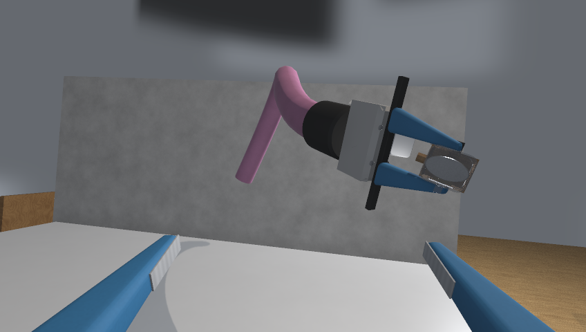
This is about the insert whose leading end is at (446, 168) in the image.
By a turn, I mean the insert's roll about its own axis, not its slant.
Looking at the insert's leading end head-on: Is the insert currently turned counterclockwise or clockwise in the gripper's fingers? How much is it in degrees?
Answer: Clockwise, 6°
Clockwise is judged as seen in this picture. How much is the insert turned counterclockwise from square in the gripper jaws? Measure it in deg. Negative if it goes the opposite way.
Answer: -6
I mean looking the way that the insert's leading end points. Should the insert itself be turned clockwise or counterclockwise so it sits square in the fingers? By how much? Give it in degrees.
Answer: Clockwise, 6°
